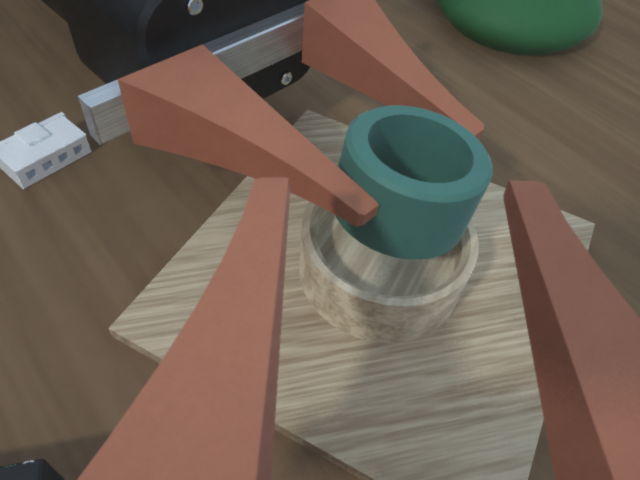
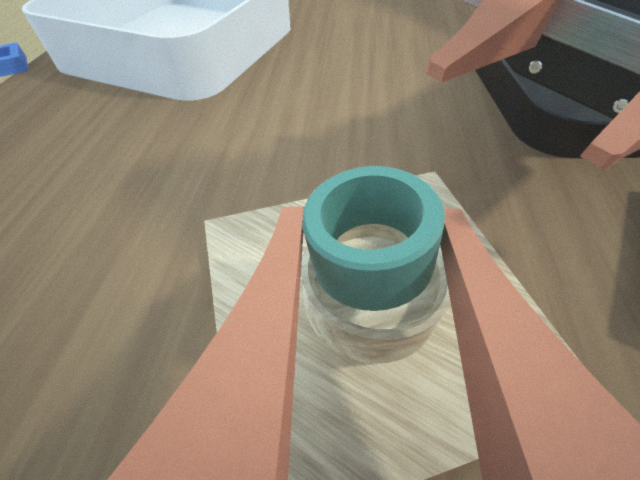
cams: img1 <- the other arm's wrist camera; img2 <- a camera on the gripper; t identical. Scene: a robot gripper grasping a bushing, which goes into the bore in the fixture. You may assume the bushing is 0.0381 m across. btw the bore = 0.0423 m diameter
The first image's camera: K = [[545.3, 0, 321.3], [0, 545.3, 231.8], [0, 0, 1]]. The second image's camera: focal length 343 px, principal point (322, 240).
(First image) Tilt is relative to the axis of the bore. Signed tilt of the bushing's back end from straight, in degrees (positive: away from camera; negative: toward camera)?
+6°
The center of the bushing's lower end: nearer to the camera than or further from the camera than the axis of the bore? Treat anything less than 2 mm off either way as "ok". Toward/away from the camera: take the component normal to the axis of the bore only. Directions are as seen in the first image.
further
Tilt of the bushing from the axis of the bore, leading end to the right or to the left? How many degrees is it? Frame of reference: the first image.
left, 4°
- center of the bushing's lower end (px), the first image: (398, 207)
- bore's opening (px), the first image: (390, 230)
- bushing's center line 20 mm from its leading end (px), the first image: (419, 151)
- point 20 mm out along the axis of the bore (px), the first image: (403, 180)
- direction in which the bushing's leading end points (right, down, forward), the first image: [-0.17, 0.68, 0.71]
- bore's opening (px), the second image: (377, 266)
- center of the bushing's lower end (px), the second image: (372, 256)
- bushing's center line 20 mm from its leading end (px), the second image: (371, 212)
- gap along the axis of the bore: 7 mm
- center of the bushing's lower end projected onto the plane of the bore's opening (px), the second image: (370, 268)
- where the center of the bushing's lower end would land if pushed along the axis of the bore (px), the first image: (393, 224)
